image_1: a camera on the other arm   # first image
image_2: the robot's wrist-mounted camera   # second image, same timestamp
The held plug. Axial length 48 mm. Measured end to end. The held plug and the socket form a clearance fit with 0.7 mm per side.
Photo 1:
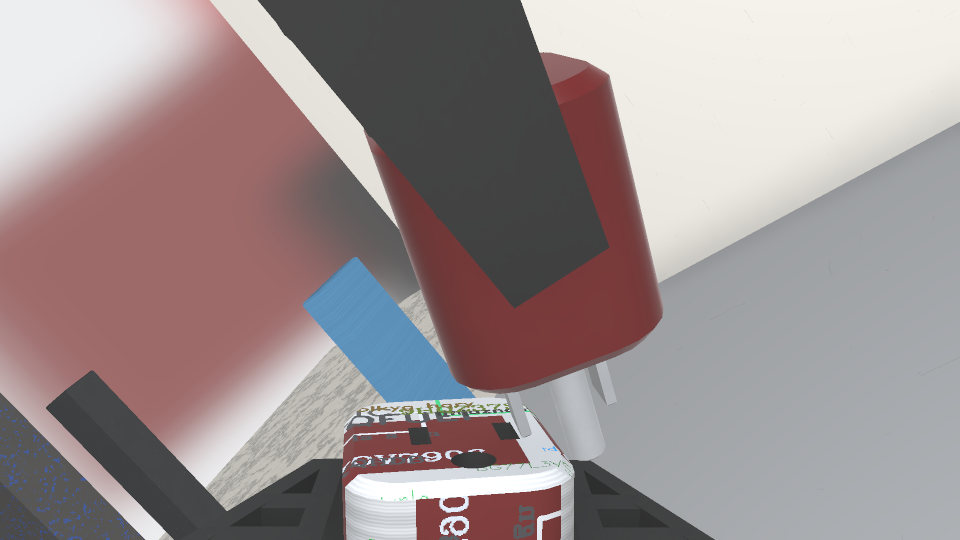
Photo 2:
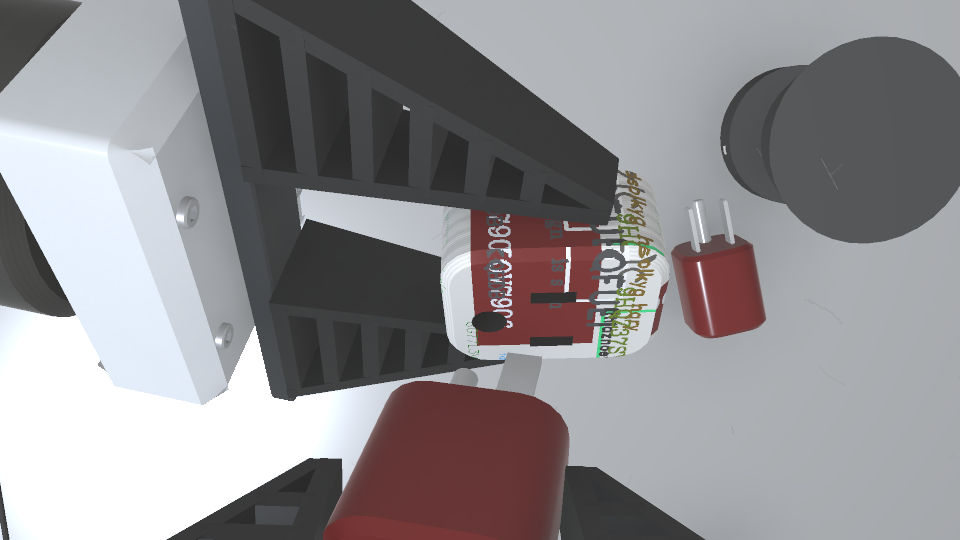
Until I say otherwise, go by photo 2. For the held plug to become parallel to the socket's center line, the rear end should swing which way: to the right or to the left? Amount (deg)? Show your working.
Tip at [497, 380]
30 mm back along its center line: [458, 502]
If it were straight, that would be at [500, 539]
The difference has a component of 38.5 px to the left
At about 6.34 px/mm, that's 38.5 / 6.34 = 6.1 mm
Its rear end leans asin(6.1 / 30) = 12° that way, so its tip points to the right
=> Right, 12°

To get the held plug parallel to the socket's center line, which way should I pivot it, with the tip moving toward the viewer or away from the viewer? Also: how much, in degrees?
Toward, 19°

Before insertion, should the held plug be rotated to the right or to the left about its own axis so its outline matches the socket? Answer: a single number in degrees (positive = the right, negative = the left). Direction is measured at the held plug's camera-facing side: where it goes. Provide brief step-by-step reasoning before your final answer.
Across its tip, its midline runs from [454, 374] to [541, 386]
Matched to the socket, that would run from [454, 374] to [541, 386]
So it's rolled about 0°
=> 0

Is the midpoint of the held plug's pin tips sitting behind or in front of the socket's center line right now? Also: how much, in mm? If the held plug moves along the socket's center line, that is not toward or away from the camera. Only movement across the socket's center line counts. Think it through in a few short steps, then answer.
Photo 2: tip at [497, 380], socket at [523, 321]
Photo 1: tip at [574, 429], socket at [467, 445]
Let g be the gap along the axis, d the offset away from photo 2's camera, and s the offset to the right in photo 2
s ≈ -5.0 mm
In photo 2 it looks 10.8 mm out along the axis: 0.81 g + 0.59 d + 0.01 s = 10.8
In photo 1 it looks 14.6 mm across the axis (right is positive): 0.99 d - 0.14 s = 14.6
Solving: g = 3.2 mm, d = 14.0 mm
=> Behind, 14.0 mm
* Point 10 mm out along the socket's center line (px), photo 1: [467, 375]
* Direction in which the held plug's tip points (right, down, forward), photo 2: [0.22, -0.51, 0.83]
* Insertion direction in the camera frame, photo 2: [0.00, -0.77, 0.64]
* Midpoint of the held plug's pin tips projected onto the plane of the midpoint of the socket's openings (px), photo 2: [496, 366]
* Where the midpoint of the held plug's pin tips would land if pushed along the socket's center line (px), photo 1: [574, 450]

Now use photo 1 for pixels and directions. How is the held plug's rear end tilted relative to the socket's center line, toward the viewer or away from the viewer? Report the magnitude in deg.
Toward, 16°
